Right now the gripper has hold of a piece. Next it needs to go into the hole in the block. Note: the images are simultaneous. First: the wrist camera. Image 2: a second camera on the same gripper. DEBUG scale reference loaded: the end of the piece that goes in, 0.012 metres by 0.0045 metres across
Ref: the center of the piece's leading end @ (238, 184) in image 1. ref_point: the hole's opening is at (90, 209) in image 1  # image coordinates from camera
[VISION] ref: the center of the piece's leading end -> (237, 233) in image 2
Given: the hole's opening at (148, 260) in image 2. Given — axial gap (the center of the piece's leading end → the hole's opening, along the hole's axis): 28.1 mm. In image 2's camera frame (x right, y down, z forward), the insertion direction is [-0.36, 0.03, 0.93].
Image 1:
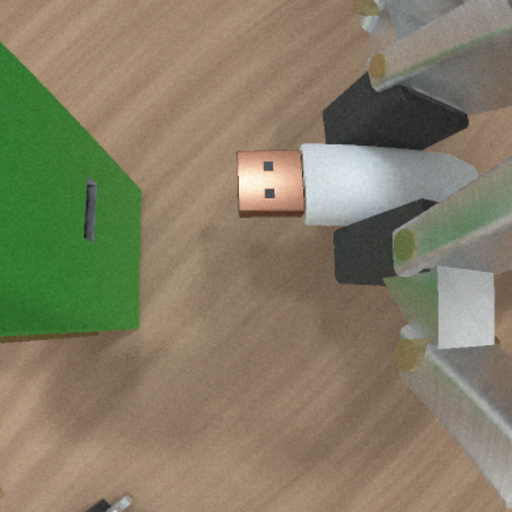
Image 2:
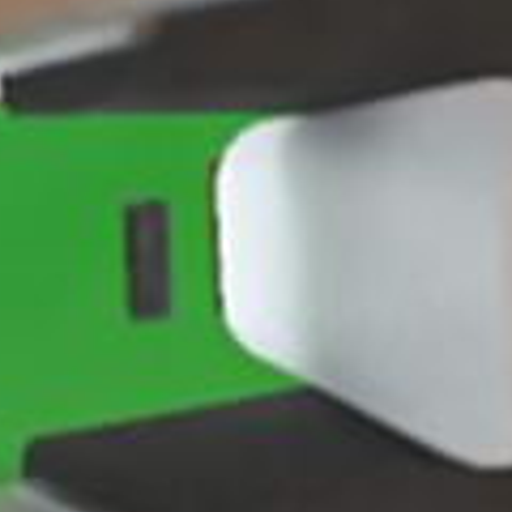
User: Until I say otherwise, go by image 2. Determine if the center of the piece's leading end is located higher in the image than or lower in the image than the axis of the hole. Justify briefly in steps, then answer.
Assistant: Tip at (237, 233), hole at (148, 260)
Gap along the axis ≈ 28.1 mm
Pushed straight in, it lands at (167, 221)
Its miss has a component of 38.8 px toward the top of the picture
Scale that way ≈ 9.97 px/mm
Offset = 38.8 / 9.97 = 3.9 mm
So: higher

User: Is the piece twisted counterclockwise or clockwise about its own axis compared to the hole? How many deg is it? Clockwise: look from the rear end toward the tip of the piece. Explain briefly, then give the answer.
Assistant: Across its tip, its midline runs from (233, 154) to (241, 311)
Matched to the hole, that would run from (234, 154) to (241, 311)
So it's rolled about 1° counterclockwise
So: counterclockwise, 1°
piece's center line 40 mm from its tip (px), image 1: (438, 190)
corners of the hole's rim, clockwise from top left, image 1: (87, 175), (97, 183), (94, 242), (83, 237)
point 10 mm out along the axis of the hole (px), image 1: (139, 205)
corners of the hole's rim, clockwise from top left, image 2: (121, 200), (168, 198), (174, 320), (127, 323)
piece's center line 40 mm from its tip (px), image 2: (478, 271)
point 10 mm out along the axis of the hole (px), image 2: (167, 268)
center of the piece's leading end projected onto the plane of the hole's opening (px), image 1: (95, 194)
